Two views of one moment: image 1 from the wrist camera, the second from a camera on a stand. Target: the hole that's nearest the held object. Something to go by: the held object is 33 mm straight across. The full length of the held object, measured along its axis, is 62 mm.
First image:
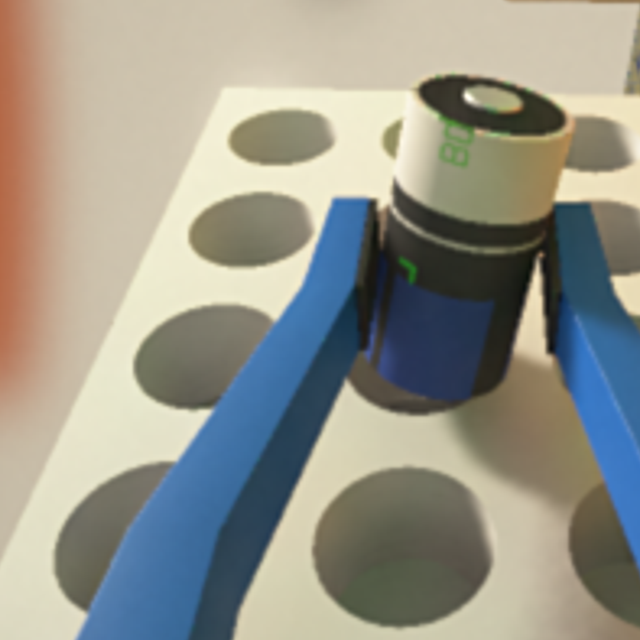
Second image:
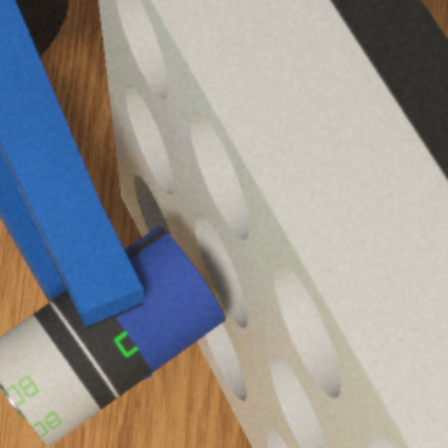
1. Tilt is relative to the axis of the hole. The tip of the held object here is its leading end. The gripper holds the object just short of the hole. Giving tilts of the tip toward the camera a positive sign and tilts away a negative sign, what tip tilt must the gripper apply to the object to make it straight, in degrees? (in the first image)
-8°

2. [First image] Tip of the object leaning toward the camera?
Yes

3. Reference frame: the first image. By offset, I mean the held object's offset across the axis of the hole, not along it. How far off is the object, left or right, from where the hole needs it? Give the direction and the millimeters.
4 mm right

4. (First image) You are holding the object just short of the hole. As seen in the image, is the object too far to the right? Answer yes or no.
Yes

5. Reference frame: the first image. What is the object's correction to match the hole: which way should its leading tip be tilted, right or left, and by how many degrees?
Right, 11 degrees

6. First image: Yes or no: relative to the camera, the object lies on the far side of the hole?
No

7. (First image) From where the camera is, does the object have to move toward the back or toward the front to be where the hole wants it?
back
